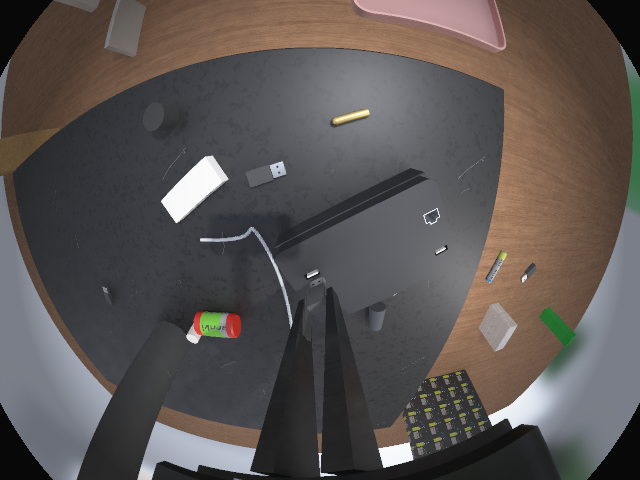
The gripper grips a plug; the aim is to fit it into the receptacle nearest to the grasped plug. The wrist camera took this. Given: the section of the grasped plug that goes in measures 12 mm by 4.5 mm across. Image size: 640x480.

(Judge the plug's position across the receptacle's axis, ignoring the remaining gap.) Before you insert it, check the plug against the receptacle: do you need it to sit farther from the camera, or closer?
Closer

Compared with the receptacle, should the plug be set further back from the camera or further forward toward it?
Further forward

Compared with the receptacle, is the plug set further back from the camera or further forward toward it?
Further back

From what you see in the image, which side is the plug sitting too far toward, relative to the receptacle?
The right

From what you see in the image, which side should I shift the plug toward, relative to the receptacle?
The left

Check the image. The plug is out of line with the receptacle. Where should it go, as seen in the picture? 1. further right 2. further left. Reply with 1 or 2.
2

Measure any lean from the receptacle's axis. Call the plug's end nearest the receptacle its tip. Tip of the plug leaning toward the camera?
No

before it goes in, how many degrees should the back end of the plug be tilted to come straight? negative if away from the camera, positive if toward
-4°

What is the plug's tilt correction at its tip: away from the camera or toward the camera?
The tip needs 4° toward the camera.
